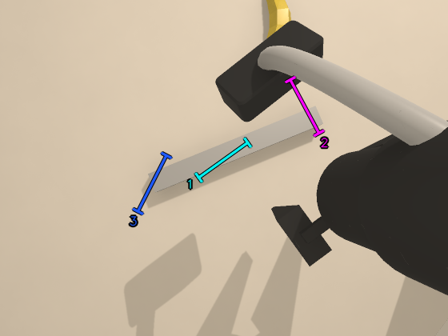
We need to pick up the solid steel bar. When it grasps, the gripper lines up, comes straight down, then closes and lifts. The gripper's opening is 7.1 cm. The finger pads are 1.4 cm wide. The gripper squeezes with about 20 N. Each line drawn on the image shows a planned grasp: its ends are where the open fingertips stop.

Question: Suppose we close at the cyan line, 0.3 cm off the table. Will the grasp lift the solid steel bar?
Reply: No
